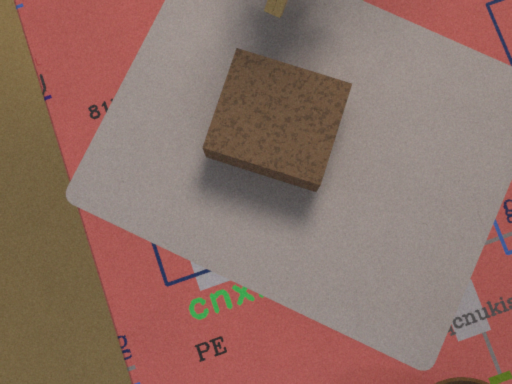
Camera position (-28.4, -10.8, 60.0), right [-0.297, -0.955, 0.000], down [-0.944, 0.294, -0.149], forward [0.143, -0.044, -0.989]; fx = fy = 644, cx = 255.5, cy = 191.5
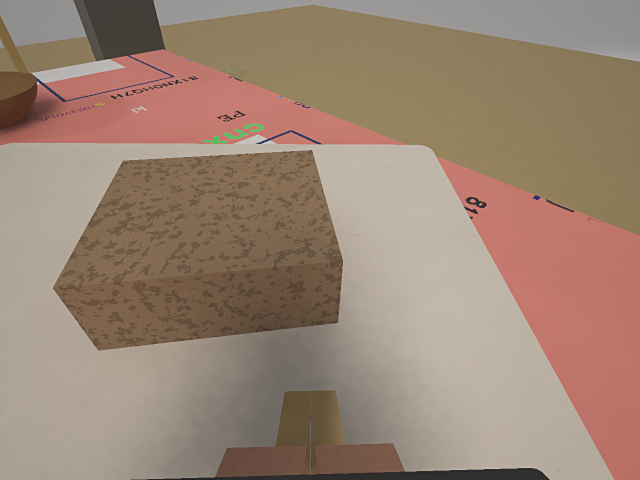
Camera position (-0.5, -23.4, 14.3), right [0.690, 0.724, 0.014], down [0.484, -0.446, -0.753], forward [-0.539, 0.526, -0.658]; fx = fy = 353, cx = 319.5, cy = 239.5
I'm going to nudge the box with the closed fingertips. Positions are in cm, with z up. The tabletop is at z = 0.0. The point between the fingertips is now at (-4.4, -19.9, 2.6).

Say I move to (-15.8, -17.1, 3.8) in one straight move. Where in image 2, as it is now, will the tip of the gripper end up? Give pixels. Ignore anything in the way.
(201, 195)

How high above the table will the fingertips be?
3.8 cm

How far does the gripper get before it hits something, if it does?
About 4.9 cm
